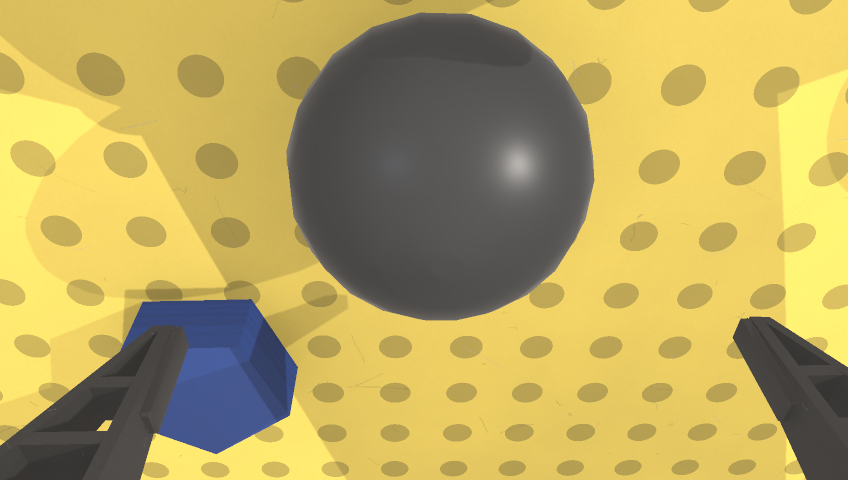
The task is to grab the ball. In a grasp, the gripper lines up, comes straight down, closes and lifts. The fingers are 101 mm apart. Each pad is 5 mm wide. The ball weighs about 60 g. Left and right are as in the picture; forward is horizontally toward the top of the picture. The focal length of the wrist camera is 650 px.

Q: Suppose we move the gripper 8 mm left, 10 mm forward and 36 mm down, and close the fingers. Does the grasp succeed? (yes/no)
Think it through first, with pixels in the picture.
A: Open fingertips: (182, 182) and (647, 178)
Their height above the table: 16 mm
Way in: clear.
The fingers overlap it by 40 mm from their tips.
Width at the pads: 54 mm
Once gripped, the pads press on it about 20° from head-on.
Weight: about 60 g
Center of mass: (439, 170), 10 mm horizontally from the middle of where it's gripped
The pads can hold that.
Answer: yes

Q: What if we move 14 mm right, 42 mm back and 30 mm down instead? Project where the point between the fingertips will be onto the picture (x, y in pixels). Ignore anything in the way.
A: (502, 359)

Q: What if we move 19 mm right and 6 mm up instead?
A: (574, 352)

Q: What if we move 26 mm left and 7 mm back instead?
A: (323, 361)
